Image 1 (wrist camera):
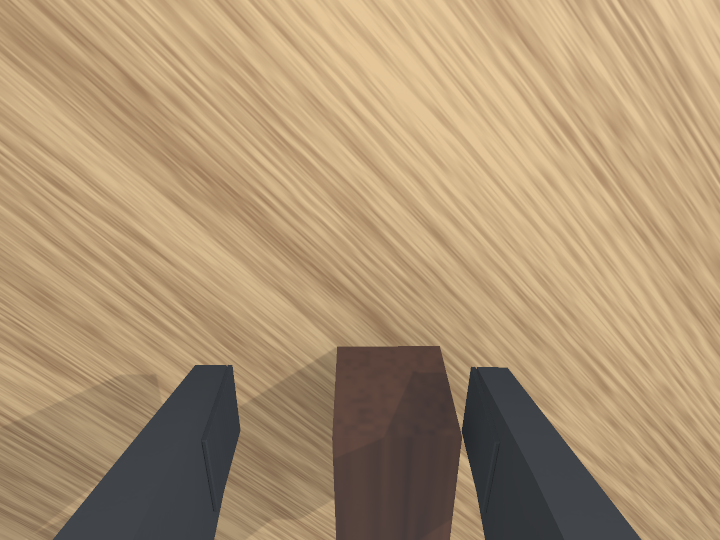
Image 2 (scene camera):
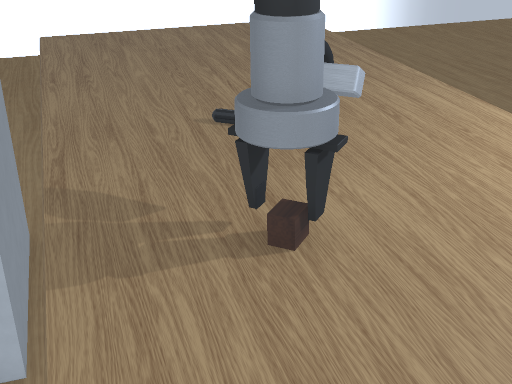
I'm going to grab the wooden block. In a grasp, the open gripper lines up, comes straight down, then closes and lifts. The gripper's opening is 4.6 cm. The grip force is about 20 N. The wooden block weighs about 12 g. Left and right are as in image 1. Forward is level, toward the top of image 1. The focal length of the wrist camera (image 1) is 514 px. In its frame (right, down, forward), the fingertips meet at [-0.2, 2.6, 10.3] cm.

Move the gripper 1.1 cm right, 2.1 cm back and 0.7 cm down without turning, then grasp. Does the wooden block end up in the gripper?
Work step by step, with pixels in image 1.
Open fingertips: [300, 447] and [498, 448]
Their height above the table: 1.0 cm
Way in: clear.
The fingers overlap it by 1.8 cm from their tips.
Width at the pads: 2.3 cm
Once gripped, the pads press on it head-on.
Weight: about 12 g
Center of mass: [390, 440], 0.6 cm horizontally from the middle of where it's gripped
The pads can hold that.
Answer: Yes.
